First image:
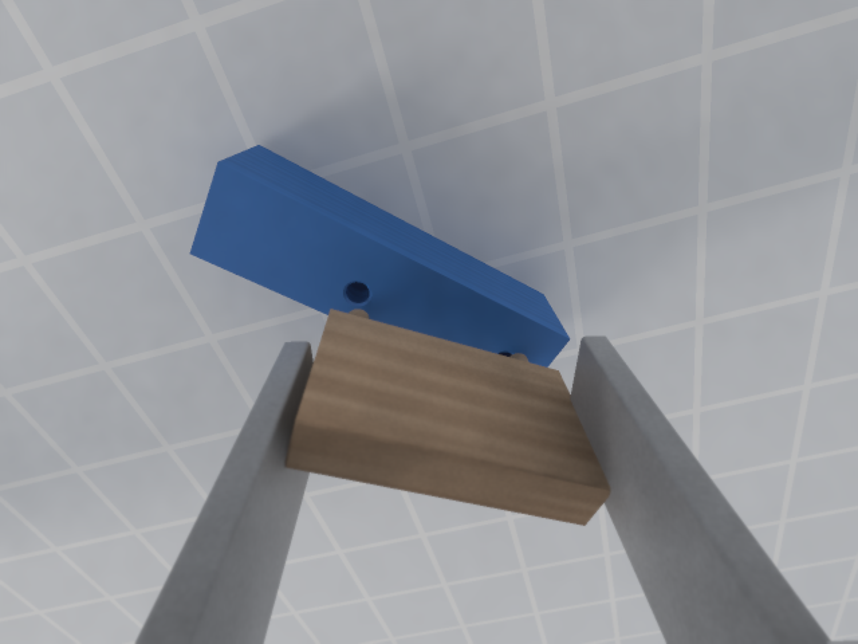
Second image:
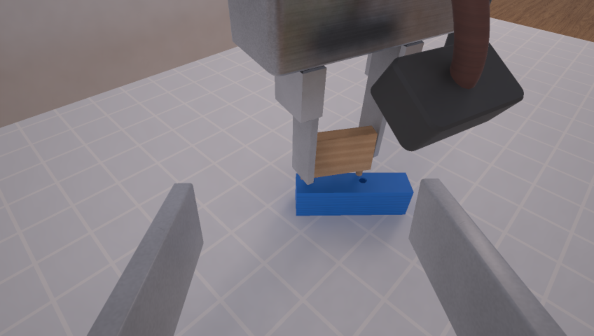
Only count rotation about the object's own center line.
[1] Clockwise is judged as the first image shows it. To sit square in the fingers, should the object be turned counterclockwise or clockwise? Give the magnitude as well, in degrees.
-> Counterclockwise, 19°
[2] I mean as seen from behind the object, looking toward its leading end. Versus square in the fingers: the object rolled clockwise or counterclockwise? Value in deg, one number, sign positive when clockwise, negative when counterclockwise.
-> 19
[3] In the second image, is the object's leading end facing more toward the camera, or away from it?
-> Away
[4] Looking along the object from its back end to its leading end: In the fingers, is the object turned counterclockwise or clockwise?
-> Clockwise
